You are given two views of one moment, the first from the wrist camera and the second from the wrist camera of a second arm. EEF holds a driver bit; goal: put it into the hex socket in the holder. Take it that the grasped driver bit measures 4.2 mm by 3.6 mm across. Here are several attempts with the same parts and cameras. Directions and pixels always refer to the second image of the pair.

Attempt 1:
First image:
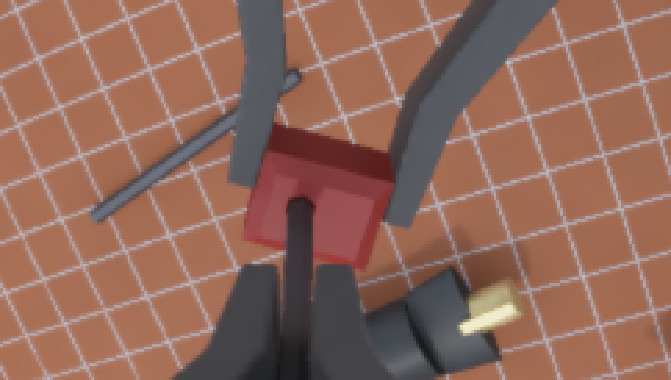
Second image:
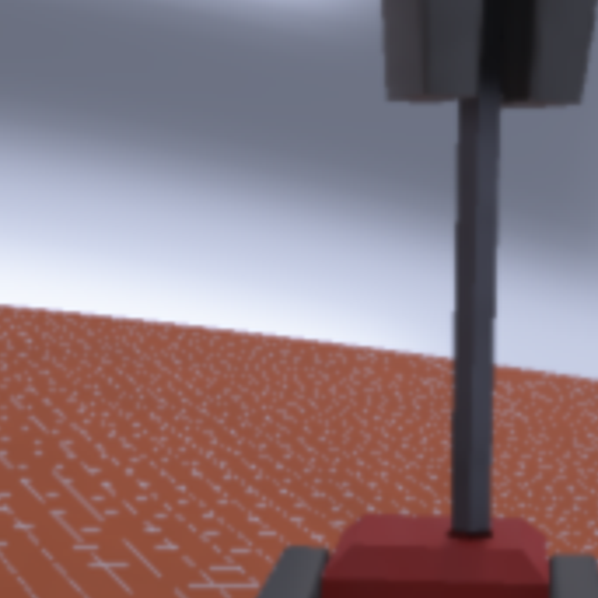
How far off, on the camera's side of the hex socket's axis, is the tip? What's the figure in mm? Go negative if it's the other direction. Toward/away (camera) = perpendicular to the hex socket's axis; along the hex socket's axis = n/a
-0.1
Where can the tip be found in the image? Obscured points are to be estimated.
[470, 528]
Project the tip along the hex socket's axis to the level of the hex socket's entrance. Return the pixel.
[470, 533]

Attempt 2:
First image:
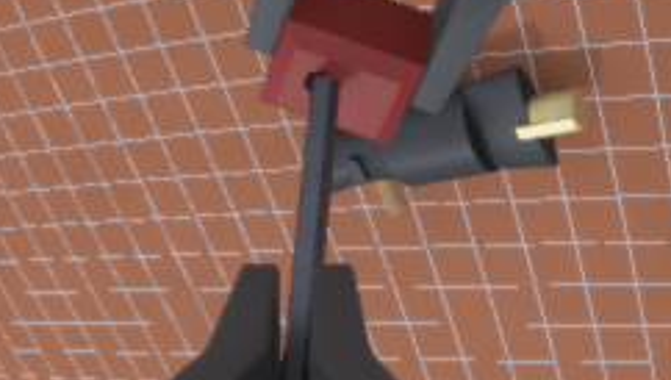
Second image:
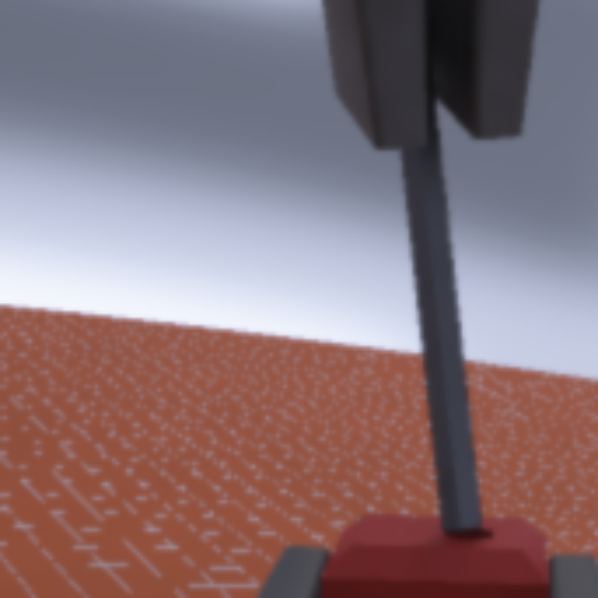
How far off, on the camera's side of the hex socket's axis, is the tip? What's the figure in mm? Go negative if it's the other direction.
0.9
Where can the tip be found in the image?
[462, 530]
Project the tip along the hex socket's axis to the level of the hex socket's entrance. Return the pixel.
[462, 536]

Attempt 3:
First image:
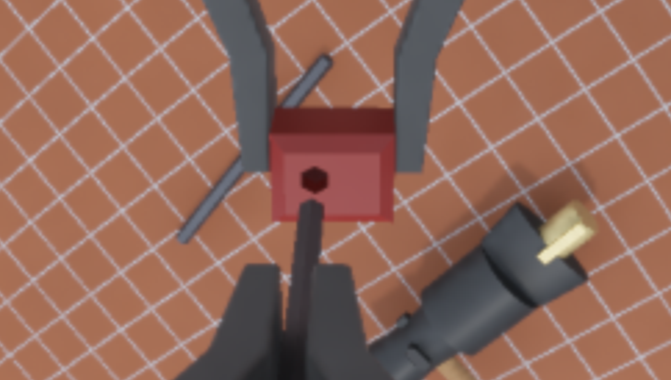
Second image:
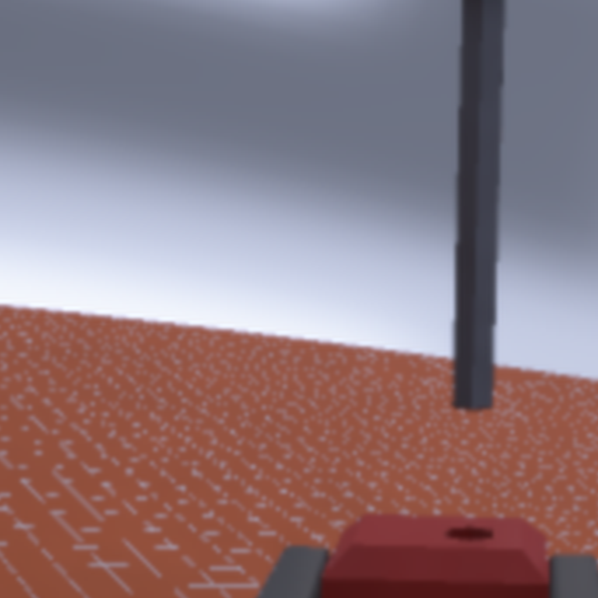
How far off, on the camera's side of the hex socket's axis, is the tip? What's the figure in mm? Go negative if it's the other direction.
0.0
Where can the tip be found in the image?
[472, 407]
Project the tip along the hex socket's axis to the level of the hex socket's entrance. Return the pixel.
[470, 533]

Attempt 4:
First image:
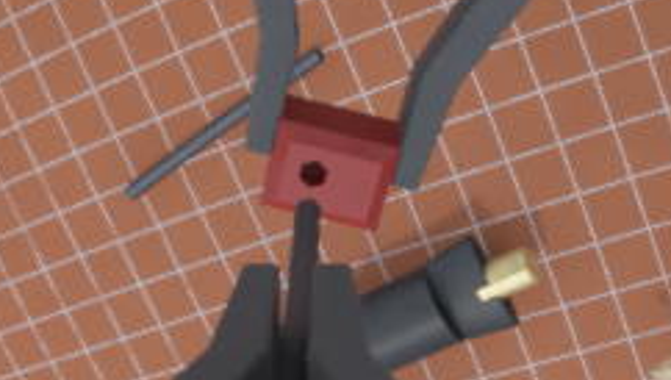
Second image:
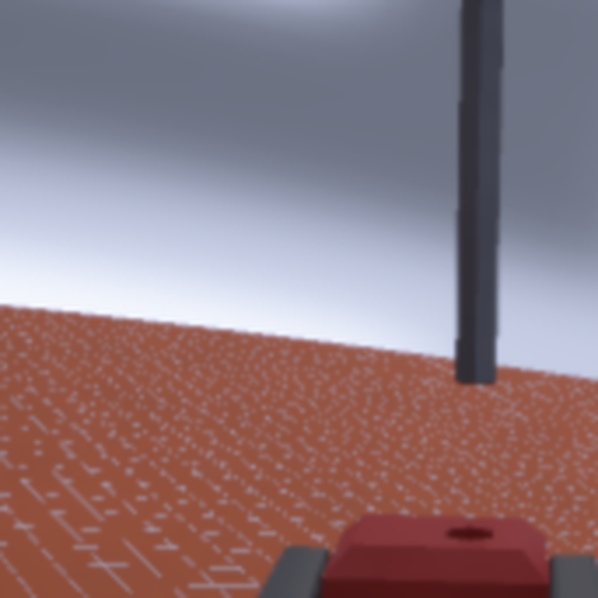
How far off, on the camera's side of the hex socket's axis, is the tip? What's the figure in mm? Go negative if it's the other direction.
-0.1
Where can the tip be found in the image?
[476, 382]
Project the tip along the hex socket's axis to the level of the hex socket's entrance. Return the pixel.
[472, 533]

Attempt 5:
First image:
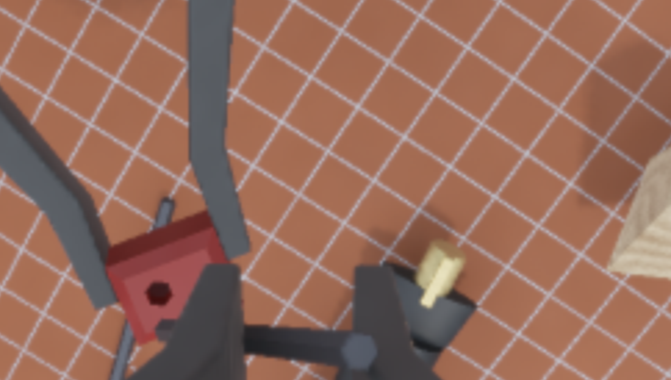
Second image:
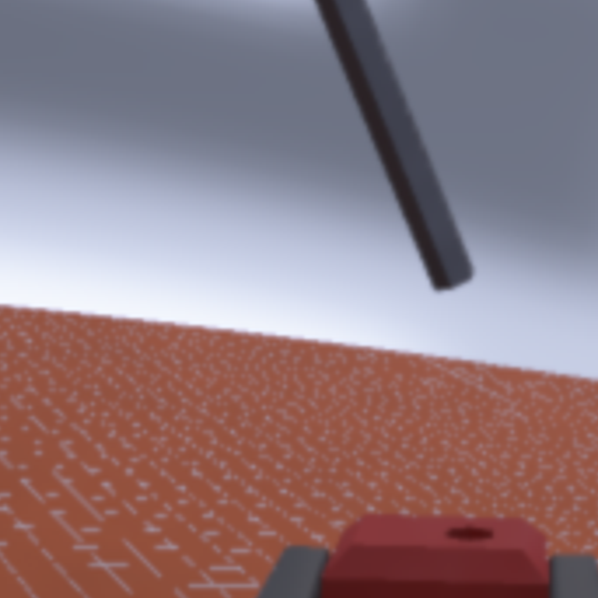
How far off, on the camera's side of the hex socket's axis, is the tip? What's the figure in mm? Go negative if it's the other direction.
1.1
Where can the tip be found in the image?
[455, 282]
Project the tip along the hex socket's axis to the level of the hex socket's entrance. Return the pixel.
[450, 536]

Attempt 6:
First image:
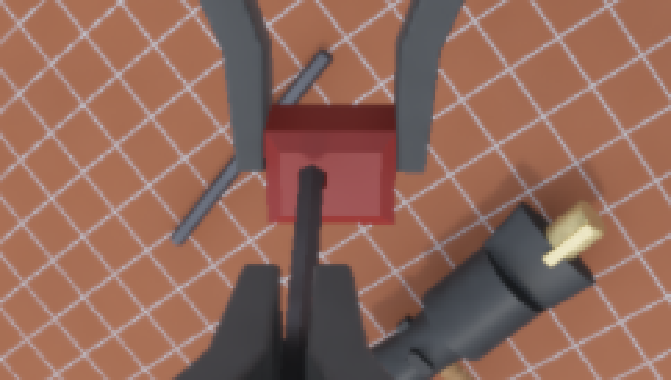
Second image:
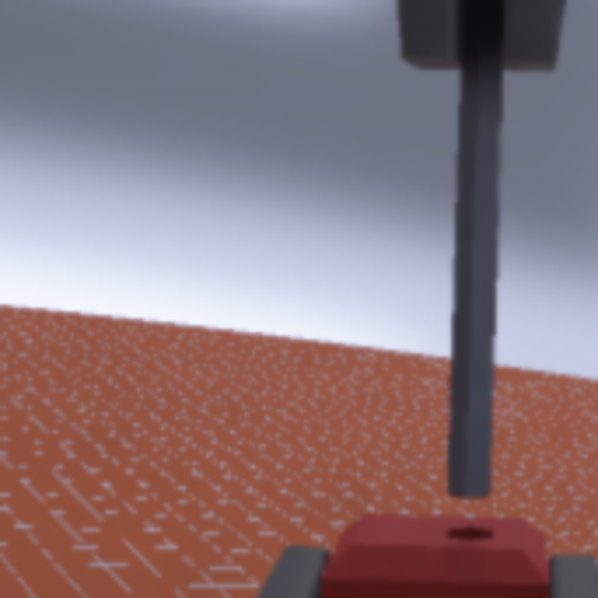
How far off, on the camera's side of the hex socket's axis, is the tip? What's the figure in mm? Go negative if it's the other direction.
2.4
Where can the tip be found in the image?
[468, 496]
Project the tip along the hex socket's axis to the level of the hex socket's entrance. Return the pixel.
[467, 540]
